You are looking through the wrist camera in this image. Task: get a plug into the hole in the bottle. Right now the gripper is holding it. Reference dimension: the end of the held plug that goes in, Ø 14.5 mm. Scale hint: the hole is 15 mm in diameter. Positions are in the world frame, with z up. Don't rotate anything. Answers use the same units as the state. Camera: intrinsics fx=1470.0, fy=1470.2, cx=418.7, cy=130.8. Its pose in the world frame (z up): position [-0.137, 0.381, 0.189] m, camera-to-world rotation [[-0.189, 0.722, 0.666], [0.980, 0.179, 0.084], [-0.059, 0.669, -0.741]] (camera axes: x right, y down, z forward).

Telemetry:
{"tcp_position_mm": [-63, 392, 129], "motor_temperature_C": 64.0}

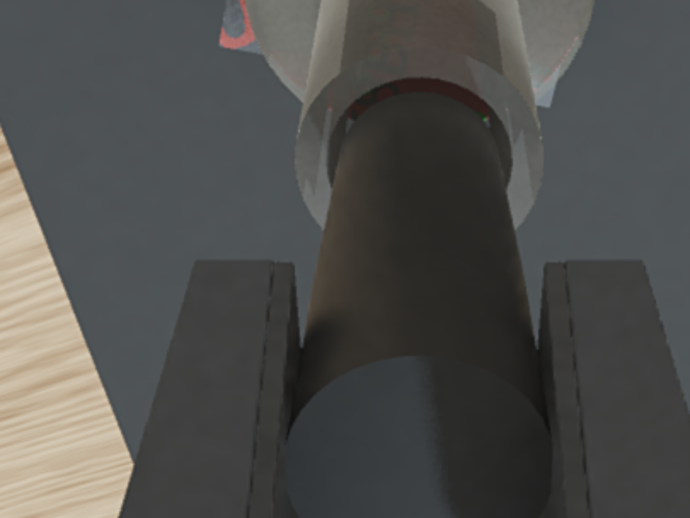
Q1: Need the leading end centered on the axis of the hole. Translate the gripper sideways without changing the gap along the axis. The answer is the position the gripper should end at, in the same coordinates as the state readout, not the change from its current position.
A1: [-63, 392, 129]
